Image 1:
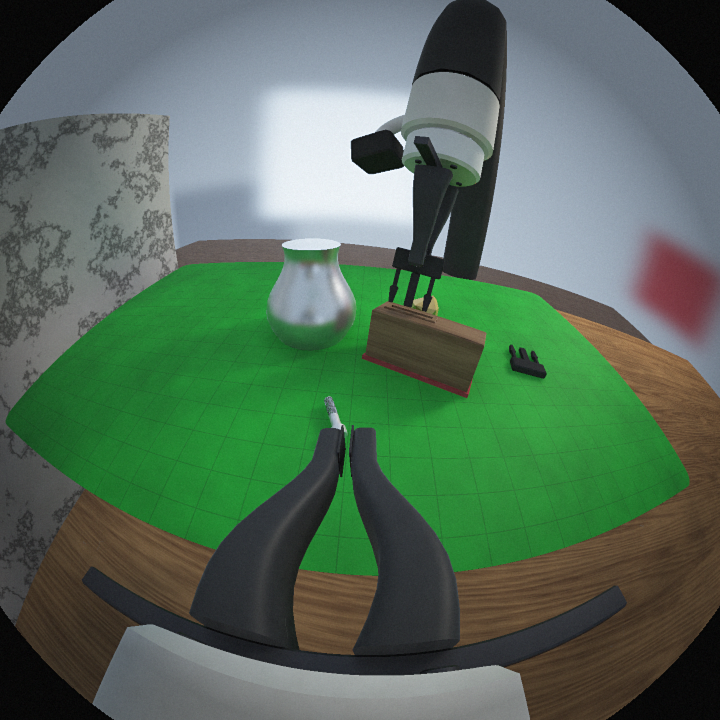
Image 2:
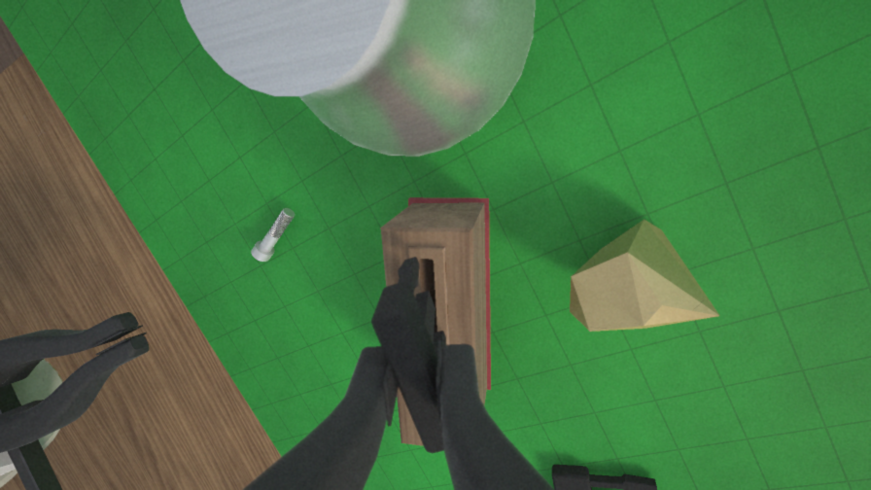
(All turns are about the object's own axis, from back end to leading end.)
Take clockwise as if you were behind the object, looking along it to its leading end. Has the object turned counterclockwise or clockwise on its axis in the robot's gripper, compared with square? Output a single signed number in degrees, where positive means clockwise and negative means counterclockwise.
-15.3

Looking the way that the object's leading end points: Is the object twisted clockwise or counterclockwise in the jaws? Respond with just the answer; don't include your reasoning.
counterclockwise

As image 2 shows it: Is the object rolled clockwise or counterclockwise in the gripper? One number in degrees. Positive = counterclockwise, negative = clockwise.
15.3
